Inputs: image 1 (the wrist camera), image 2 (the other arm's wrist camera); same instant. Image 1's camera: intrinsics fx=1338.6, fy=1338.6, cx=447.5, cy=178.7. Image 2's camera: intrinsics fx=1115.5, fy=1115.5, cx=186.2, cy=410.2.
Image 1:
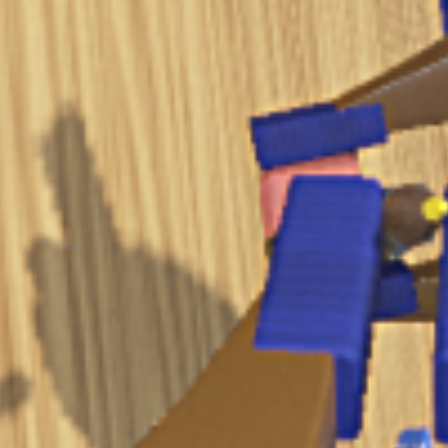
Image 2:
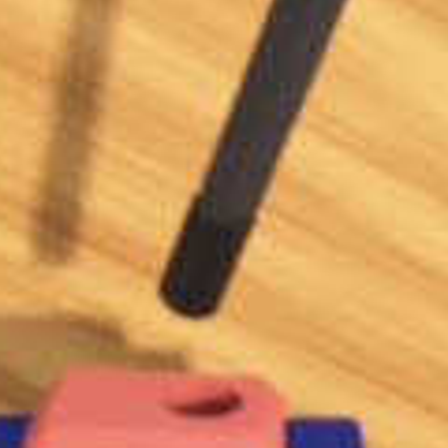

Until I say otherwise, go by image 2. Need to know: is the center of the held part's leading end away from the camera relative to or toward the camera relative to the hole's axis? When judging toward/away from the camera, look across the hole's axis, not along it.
Away
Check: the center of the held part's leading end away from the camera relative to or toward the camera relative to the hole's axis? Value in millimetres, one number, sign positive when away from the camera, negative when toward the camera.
5.7
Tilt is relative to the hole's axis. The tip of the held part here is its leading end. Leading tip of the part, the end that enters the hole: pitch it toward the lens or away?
Toward the lens
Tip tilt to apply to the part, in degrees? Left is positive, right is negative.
-19°
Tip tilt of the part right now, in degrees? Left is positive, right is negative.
+19°
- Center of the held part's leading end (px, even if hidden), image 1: (283, 248)
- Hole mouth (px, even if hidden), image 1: (311, 217)
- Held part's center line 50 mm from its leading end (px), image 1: (319, 238)
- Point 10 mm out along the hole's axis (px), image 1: (311, 235)
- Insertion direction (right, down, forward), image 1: [-0.09, -0.28, 0.95]
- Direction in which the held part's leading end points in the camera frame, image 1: [-0.23, 0.08, 0.97]
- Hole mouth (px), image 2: (203, 400)
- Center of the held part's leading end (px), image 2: (184, 306)
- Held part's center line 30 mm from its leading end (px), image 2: (293, 38)
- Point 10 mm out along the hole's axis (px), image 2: (204, 309)
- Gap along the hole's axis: 8.3 mm
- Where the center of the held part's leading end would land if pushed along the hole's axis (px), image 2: (184, 379)
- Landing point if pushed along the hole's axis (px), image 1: (284, 233)
